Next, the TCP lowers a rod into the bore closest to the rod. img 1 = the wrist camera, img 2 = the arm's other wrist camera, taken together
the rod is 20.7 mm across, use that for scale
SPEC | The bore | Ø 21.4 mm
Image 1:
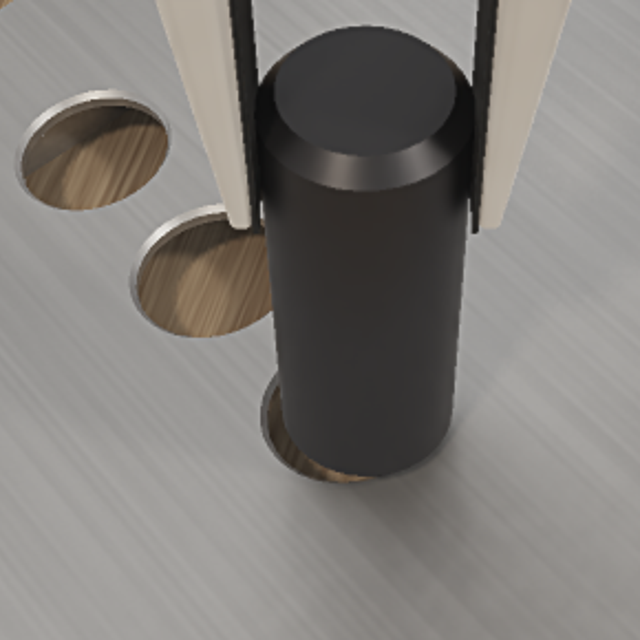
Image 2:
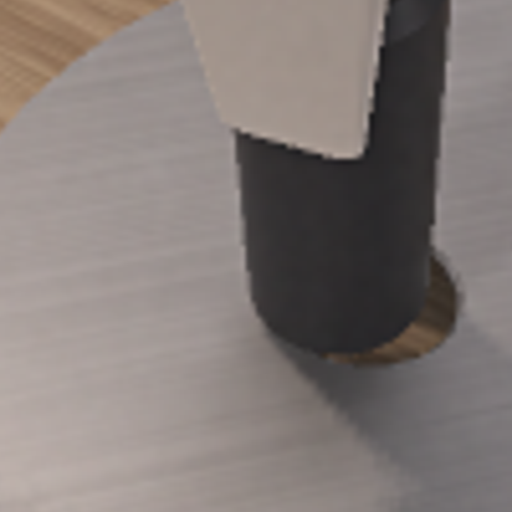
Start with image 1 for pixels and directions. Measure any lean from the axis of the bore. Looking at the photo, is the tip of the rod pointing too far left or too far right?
It's pointing too far left.
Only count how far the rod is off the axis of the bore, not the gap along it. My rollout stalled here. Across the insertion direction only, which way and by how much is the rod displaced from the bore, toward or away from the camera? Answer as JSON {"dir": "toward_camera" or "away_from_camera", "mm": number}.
{"dir": "toward_camera", "mm": 3.2}
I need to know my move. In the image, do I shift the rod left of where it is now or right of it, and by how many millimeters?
Left of it, 1.8 mm
